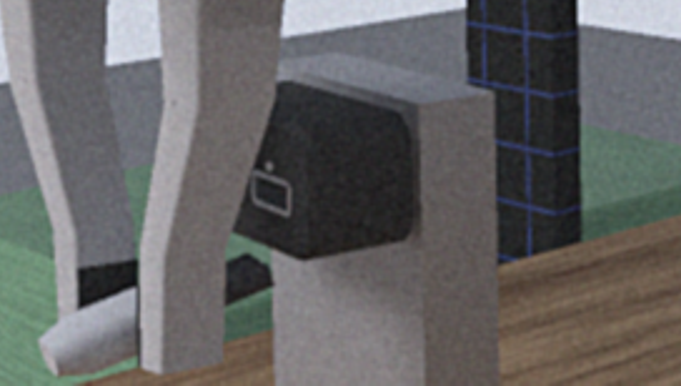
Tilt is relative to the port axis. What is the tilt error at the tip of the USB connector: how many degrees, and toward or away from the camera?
15° toward the camera
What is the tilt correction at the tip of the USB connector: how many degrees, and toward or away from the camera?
15° away from the camera
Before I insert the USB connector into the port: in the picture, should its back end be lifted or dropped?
Lifted
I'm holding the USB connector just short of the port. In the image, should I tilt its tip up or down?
Down
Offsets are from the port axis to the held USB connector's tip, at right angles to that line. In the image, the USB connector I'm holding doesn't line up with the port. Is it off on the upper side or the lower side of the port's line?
lower
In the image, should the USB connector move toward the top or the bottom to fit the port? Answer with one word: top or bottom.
top
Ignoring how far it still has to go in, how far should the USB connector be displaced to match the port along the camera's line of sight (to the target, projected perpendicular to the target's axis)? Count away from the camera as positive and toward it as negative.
+7.6 mm
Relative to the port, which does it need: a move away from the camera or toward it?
away
